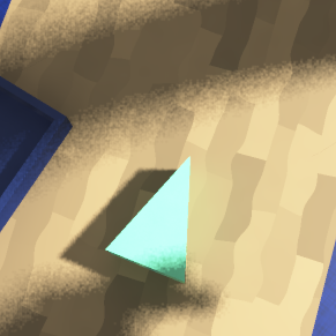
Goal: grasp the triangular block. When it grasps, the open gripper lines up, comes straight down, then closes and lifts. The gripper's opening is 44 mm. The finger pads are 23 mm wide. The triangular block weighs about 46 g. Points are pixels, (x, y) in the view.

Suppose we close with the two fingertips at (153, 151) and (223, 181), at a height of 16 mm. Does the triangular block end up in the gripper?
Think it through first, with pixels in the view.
Way in: clear.
The fingers overlap it by 19 mm from their tips.
Width at the pads: 8 mm
Once gripped, the pads press on it about 20° from head-on.
Weight: about 46 g
Center of mass: (161, 231), 35 mm horizontally from the middle of where it's gripped
The pads can hold that.
Answer: Yes.
